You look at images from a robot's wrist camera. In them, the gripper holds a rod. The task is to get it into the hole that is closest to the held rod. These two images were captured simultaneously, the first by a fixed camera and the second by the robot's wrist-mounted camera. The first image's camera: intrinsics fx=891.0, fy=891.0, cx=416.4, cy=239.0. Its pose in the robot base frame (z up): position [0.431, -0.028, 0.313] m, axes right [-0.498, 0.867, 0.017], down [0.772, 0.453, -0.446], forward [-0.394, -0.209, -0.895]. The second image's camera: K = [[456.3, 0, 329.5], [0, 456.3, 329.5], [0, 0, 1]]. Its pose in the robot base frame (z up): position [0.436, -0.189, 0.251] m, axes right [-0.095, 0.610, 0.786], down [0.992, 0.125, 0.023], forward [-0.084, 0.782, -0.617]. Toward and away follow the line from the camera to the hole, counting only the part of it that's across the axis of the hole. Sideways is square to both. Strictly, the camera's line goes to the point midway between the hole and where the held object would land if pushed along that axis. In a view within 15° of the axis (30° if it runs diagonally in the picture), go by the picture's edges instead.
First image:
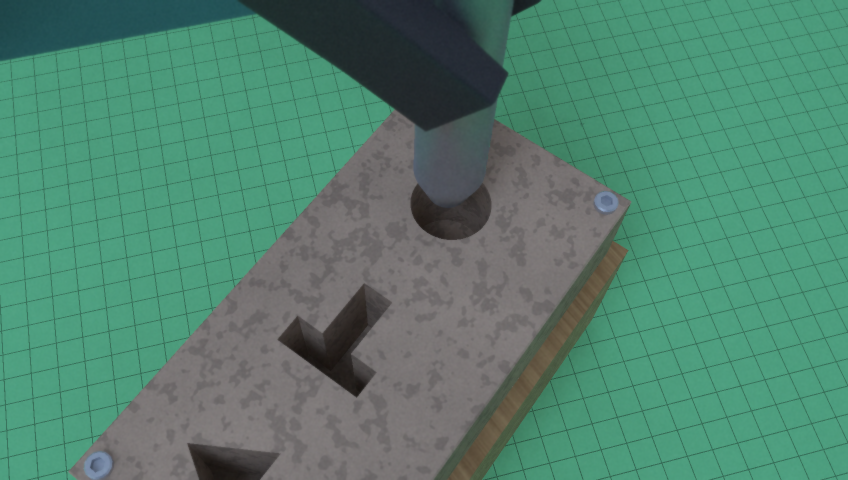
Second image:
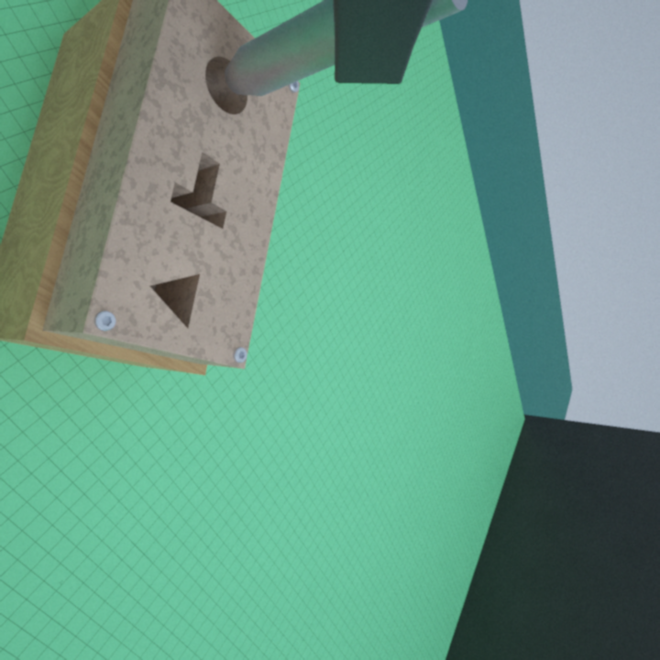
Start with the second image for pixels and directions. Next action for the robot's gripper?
It's lined up and straight, so slide it straight in.
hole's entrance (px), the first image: (450, 203)
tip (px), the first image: (447, 190)
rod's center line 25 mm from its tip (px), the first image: (452, 139)
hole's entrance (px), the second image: (227, 86)
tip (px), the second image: (235, 79)
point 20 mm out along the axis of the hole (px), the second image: (259, 70)
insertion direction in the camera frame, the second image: [-0.79, -0.02, 0.62]
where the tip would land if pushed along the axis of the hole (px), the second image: (224, 84)
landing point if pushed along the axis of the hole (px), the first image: (446, 202)
